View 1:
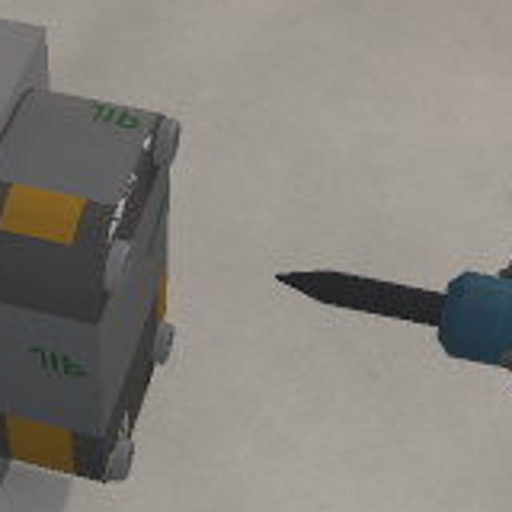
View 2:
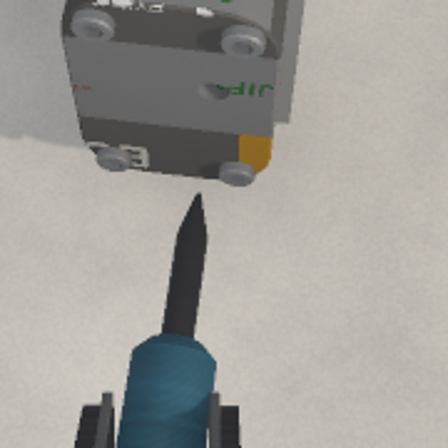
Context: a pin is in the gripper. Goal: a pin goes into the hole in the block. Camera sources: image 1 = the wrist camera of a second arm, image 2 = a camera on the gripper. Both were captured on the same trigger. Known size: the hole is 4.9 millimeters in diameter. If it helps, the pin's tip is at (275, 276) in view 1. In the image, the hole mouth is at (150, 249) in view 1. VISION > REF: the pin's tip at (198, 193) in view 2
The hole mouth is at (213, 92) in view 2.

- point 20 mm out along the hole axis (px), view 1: (297, 281)
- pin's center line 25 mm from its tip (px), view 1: (462, 314)
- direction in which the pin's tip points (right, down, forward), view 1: [-0.96, -0.19, 0.19]
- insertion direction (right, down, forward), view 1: [-0.96, -0.19, 0.18]
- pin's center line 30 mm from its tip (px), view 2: (167, 400)
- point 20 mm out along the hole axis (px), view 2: (195, 211)
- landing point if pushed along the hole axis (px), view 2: (213, 92)
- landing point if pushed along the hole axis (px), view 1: (150, 249)
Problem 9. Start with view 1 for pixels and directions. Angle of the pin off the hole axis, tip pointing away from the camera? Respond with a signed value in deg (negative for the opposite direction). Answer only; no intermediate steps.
0
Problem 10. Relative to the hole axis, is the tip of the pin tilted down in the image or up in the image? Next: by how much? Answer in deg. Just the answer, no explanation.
0°
